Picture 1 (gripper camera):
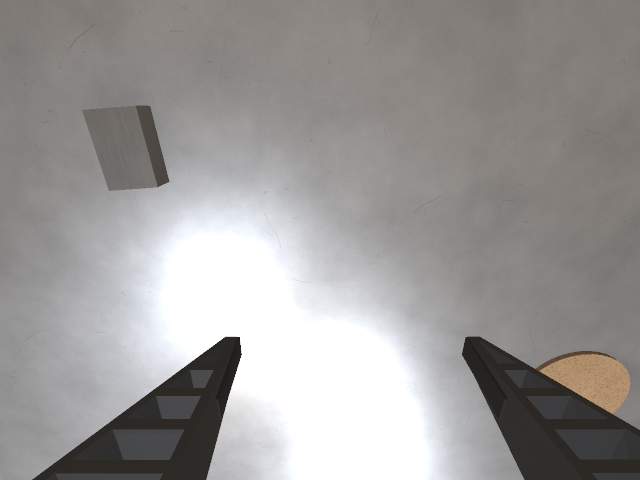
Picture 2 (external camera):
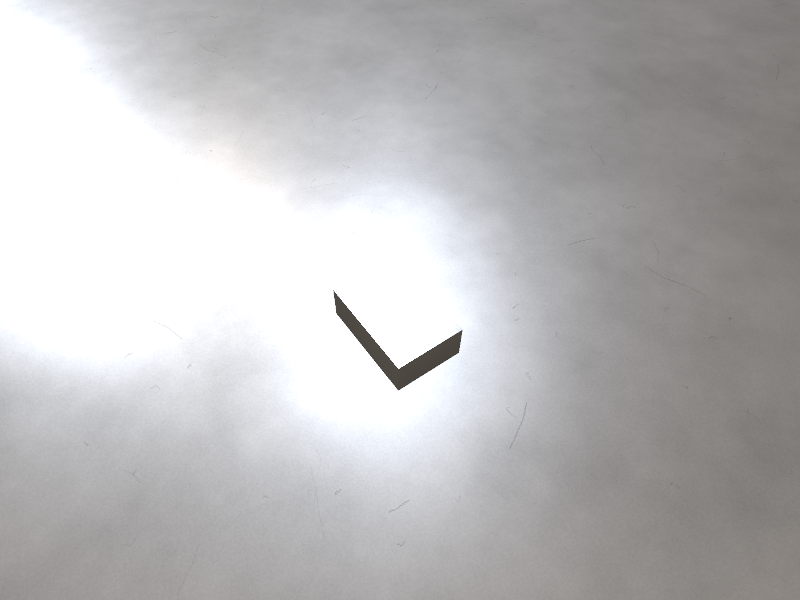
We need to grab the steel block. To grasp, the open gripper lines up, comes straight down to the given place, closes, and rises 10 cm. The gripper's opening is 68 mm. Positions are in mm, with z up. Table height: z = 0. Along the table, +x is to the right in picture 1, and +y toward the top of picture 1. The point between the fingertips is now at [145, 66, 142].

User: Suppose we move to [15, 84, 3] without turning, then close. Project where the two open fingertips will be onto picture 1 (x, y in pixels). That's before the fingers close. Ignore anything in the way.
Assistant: [94, 183] and [193, 183]

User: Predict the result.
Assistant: It's held firmly, and lifts cleanly.

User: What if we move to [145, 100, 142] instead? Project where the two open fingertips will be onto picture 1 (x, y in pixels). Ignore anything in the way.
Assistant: [228, 242] and [485, 242]

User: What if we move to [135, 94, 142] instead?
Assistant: [192, 260] and [443, 260]

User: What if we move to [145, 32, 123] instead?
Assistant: [259, 378] and [428, 378]
